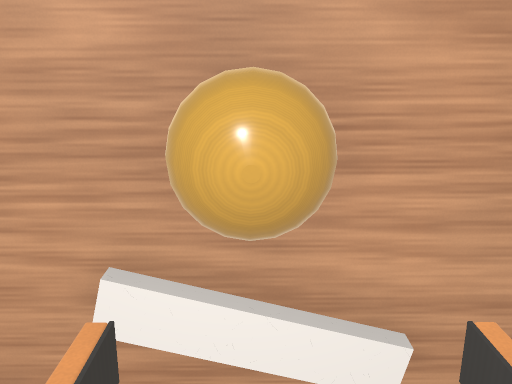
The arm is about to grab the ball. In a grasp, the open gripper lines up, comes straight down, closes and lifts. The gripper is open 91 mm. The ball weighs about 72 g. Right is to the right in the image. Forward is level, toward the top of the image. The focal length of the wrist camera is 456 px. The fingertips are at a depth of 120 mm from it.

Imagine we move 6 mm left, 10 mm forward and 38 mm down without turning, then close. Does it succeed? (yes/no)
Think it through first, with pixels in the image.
Open fingertips: [128, 257] and [397, 257]
Their height above the table: 50 mm
Way in: clear.
The fingers overlap it by 1 mm from their tips.
They meet a corner or a slope.
That's too steep for friction to hold.
Answer: no
